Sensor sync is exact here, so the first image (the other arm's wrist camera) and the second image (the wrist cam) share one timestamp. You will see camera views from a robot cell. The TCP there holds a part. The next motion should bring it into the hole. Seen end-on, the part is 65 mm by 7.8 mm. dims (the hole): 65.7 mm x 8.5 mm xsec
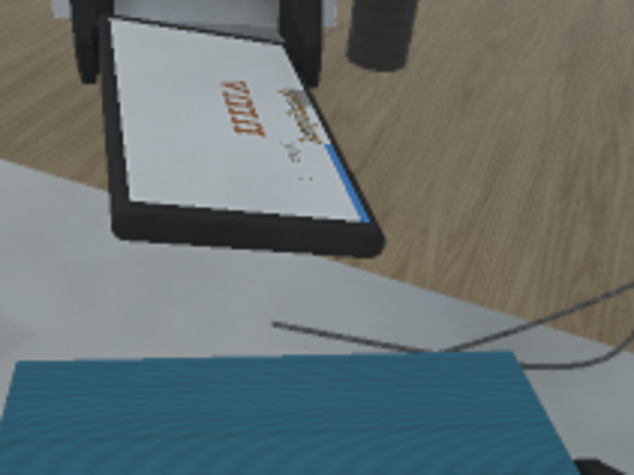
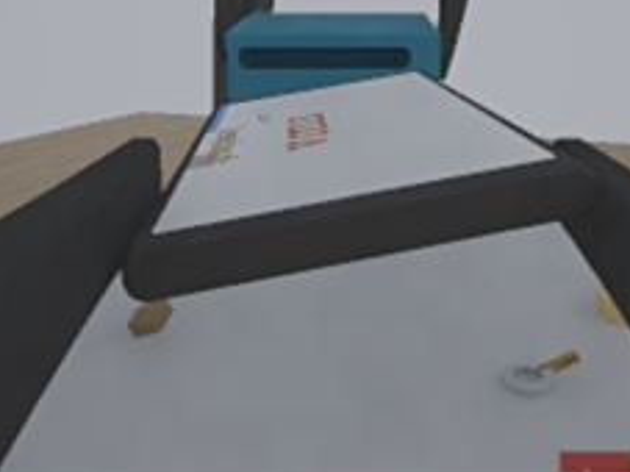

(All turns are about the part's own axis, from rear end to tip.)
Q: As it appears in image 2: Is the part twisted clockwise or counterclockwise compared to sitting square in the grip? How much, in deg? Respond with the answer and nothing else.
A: counterclockwise, 9.3 degrees
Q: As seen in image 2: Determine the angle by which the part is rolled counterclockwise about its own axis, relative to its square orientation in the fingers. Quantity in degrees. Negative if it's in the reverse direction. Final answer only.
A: +9.3
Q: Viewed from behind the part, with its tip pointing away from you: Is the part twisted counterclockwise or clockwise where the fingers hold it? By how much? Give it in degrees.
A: counterclockwise, 9.3 degrees
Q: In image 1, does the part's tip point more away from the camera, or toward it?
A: toward
